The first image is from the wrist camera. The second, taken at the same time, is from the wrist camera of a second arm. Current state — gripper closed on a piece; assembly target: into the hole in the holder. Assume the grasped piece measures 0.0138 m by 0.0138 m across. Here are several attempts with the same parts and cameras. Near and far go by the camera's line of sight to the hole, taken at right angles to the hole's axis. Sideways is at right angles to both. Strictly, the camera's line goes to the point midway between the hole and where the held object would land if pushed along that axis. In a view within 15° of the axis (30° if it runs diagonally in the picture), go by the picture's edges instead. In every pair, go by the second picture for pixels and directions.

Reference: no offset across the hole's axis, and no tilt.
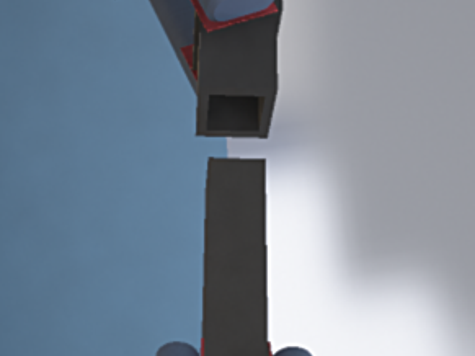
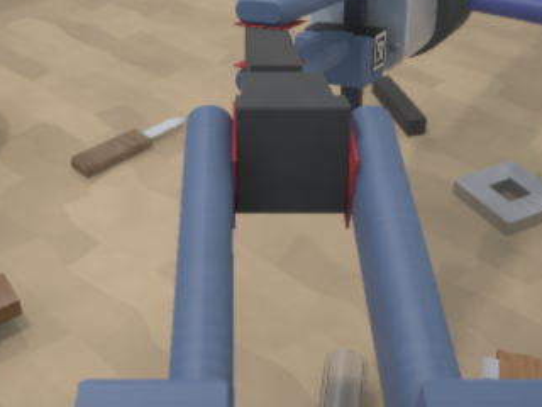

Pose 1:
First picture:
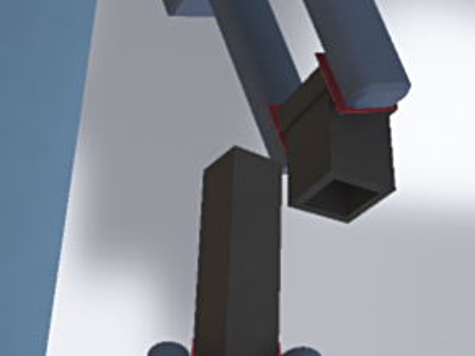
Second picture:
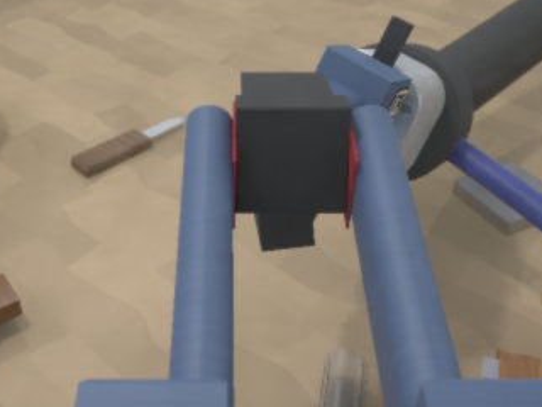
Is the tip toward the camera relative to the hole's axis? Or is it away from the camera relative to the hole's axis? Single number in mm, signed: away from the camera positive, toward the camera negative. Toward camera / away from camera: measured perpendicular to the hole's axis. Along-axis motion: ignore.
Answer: 30
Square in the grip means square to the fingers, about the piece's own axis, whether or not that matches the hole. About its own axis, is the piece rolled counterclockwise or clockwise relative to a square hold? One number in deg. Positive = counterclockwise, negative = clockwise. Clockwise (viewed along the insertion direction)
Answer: -29.2
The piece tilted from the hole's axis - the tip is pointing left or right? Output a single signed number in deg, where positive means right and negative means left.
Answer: 3.2
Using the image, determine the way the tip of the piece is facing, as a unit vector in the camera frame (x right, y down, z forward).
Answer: [0.06, 0.25, -0.97]

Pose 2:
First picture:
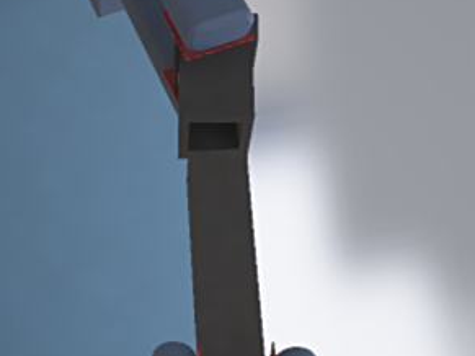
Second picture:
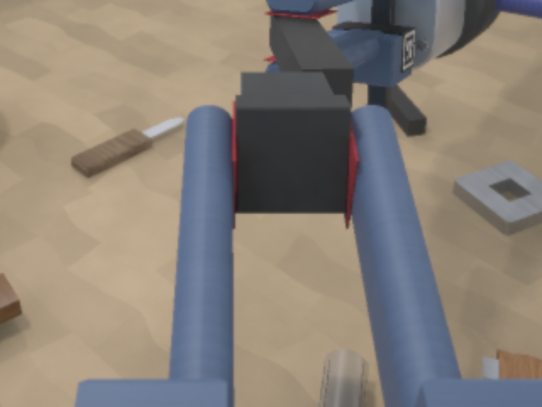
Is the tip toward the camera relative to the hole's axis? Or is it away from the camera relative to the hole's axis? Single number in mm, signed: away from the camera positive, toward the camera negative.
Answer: 5
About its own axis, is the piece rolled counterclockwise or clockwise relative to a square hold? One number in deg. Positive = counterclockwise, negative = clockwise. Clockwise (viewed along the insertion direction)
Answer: -0.2
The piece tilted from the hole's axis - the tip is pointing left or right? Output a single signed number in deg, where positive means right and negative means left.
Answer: 2.4
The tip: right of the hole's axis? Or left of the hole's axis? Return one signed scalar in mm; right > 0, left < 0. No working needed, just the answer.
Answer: 12
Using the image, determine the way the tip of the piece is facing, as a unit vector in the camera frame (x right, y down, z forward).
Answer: [0.07, 0.31, -0.95]

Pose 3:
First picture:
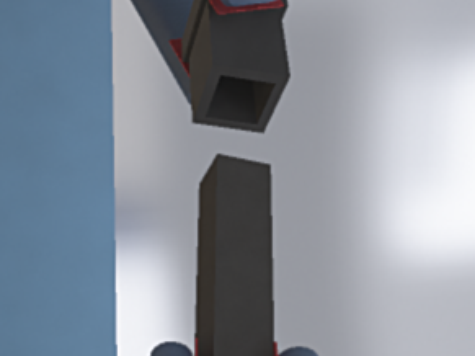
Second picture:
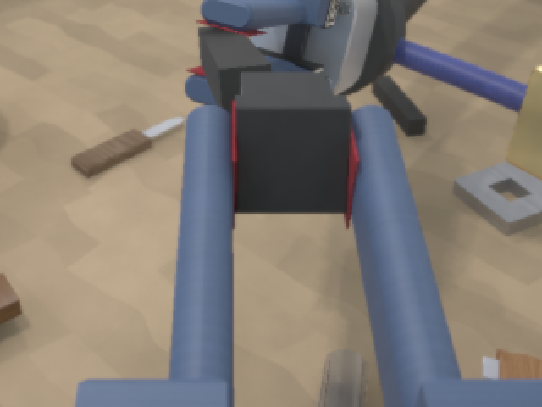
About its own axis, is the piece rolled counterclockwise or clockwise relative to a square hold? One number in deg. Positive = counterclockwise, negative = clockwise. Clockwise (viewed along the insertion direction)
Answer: -15.9
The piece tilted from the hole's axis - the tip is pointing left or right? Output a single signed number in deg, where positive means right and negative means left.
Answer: 7.1
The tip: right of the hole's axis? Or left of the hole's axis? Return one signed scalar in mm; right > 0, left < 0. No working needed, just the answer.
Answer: -8
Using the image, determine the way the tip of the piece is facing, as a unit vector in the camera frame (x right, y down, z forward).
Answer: [0.12, 0.21, -0.97]

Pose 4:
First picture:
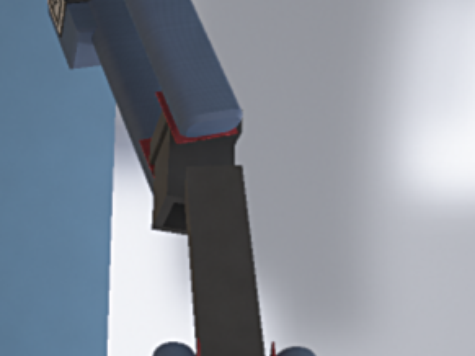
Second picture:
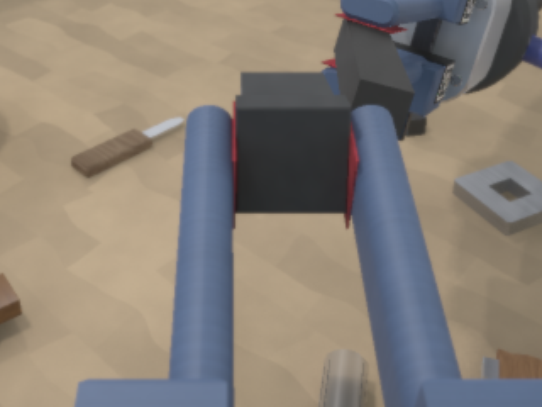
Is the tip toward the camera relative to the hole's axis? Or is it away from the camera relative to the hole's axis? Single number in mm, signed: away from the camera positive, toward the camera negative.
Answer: 11
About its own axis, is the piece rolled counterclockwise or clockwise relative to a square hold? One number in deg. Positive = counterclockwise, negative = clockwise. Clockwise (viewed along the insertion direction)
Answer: 0.2
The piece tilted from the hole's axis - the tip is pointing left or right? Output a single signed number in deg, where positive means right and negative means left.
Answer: -6.7
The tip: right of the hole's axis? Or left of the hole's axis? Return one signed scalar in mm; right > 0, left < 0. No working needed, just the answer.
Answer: 22
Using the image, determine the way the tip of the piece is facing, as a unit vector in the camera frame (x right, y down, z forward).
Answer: [-0.10, 0.31, -0.95]
